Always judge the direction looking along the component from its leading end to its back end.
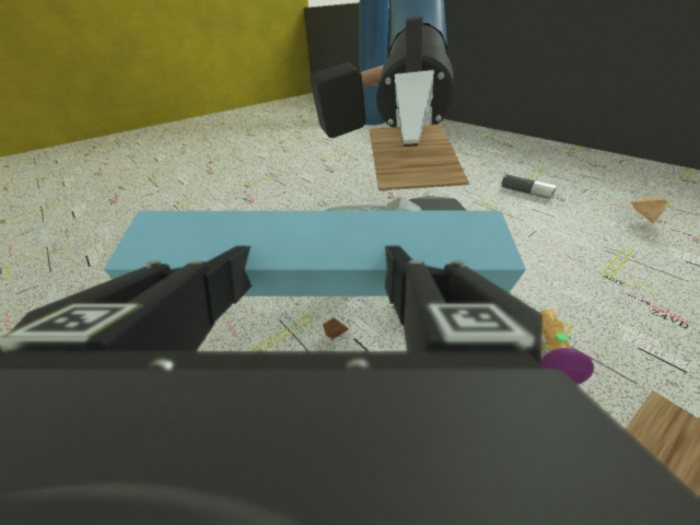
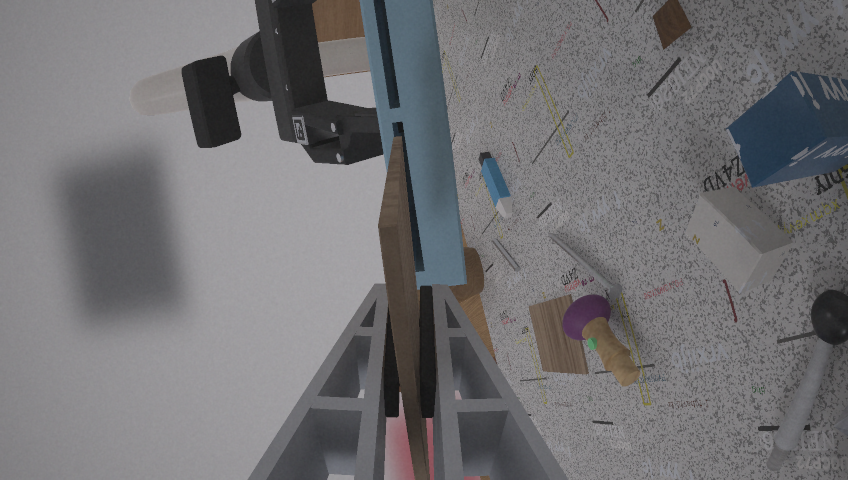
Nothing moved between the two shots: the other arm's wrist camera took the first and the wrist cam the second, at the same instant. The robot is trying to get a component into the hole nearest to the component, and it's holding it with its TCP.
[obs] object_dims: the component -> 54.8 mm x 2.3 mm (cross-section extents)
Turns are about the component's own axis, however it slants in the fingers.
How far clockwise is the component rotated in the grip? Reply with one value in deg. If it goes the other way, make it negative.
+6
